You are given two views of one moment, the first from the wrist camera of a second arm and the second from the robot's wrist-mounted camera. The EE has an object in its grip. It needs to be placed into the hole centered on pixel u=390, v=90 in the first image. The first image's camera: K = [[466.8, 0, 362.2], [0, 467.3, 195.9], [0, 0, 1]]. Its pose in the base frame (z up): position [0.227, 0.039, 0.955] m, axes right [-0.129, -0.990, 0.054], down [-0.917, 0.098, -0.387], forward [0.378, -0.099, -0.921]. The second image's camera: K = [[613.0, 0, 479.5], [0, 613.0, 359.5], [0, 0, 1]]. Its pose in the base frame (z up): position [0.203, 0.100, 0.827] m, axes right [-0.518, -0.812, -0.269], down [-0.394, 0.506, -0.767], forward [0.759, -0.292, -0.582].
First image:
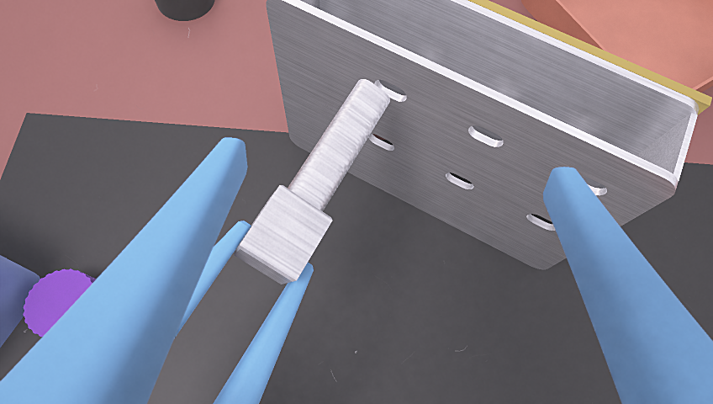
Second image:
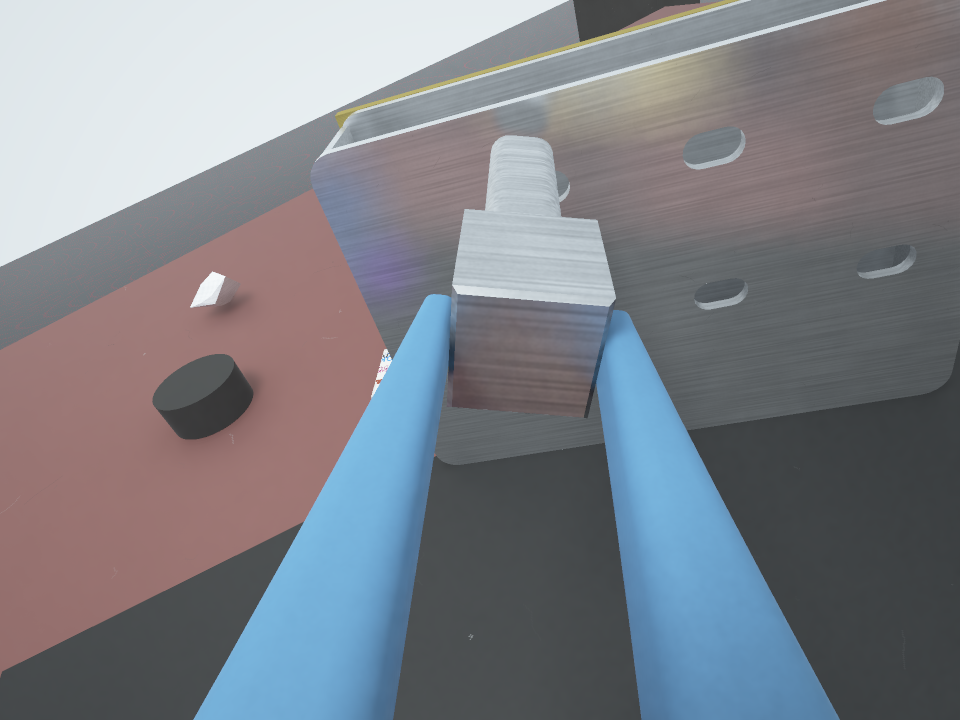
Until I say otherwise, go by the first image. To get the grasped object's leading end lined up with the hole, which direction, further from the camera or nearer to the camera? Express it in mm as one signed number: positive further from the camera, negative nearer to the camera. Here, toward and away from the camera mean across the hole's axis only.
+18.6
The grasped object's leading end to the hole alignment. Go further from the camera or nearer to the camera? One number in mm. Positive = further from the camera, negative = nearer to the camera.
+18.6
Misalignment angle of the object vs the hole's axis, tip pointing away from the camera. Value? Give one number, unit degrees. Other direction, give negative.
0
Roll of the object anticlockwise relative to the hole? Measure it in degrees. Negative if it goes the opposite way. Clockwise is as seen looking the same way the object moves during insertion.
-19
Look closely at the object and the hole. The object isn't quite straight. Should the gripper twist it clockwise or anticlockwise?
anticlockwise
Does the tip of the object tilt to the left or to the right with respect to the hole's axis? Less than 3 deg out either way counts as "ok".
ok
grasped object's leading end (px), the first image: (373, 92)
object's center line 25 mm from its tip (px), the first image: (349, 130)
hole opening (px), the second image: (541, 190)
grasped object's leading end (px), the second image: (521, 155)
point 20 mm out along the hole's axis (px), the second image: (542, 215)
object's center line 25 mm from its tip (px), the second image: (522, 187)
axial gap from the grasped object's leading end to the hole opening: 18.4 mm
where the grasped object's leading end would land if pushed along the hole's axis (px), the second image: (521, 134)
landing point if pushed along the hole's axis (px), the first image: (390, 65)
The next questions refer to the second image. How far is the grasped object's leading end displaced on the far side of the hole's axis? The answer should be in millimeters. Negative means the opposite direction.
-19.0
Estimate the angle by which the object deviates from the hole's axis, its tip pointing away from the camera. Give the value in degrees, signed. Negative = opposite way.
0
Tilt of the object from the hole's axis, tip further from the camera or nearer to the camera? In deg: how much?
0 deg
